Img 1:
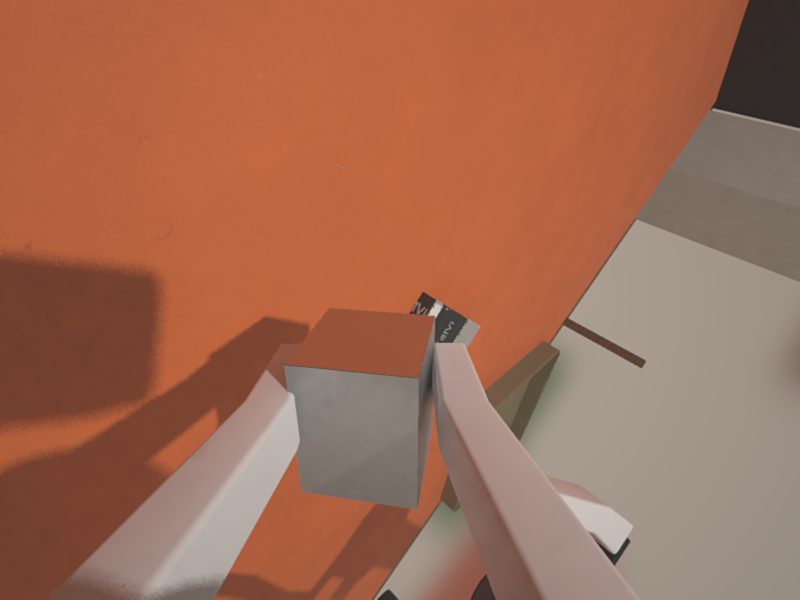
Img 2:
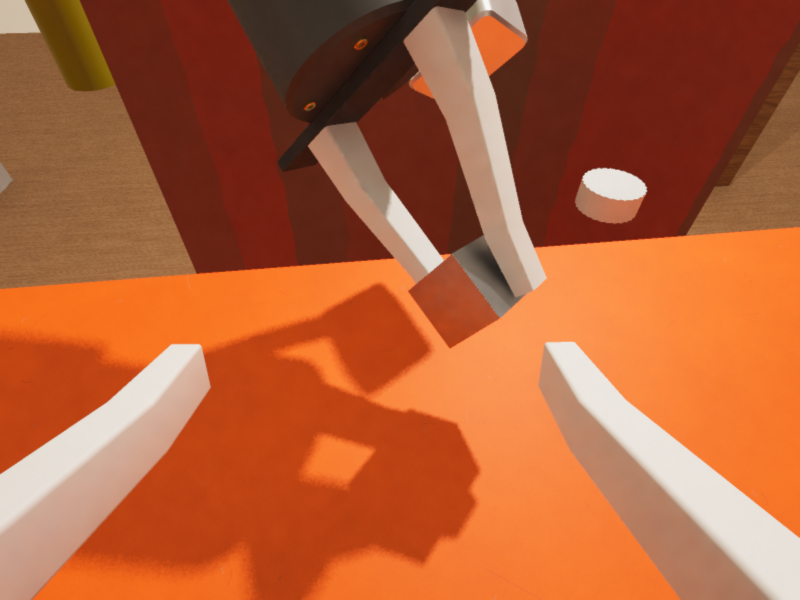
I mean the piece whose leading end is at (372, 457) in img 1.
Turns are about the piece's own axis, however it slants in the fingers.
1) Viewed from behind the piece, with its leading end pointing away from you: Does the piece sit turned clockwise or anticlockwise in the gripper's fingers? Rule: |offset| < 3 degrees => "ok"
Clockwise
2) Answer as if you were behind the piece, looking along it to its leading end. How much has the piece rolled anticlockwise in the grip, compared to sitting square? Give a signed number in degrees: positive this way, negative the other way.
-11
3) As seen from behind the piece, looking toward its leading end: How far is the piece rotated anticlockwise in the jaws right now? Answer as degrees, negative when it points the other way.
-11
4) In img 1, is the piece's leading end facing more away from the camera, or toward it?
Away
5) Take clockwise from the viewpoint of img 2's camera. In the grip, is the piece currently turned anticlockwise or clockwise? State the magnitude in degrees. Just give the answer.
11 degrees anticlockwise
